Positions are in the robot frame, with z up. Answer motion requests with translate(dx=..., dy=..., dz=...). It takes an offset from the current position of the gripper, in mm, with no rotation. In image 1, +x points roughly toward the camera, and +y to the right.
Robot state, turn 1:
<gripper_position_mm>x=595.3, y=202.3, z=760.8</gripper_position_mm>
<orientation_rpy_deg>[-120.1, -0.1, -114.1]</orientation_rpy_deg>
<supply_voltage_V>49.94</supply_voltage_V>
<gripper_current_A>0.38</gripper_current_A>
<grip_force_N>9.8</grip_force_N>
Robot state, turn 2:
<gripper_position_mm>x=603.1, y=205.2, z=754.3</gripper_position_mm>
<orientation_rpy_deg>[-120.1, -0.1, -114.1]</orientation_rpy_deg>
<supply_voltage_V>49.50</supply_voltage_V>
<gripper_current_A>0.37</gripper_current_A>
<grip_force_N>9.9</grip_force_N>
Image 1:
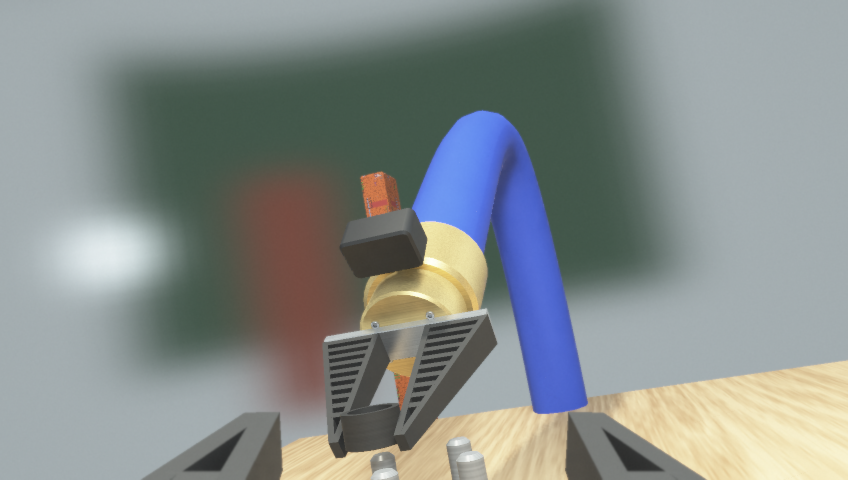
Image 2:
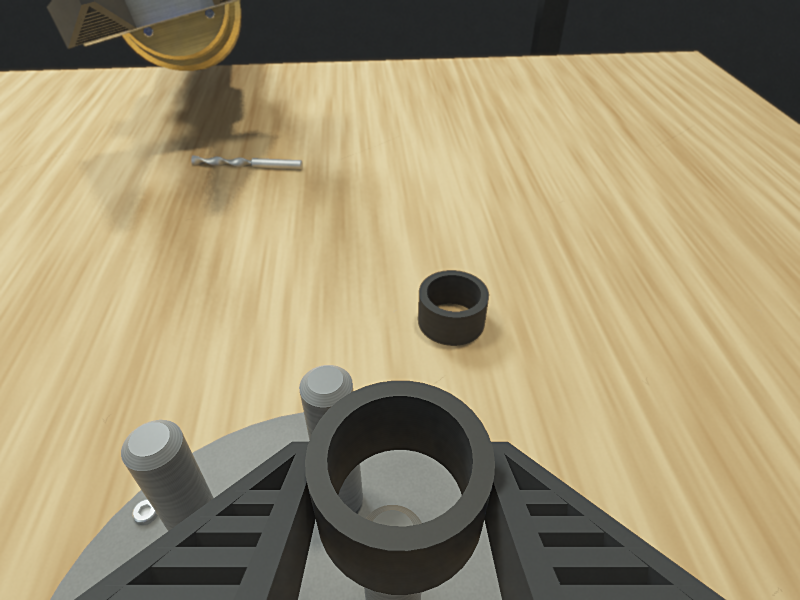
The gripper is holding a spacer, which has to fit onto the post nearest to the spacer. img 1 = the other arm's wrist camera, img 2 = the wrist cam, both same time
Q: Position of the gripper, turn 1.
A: x=595.3, y=202.3, z=760.8
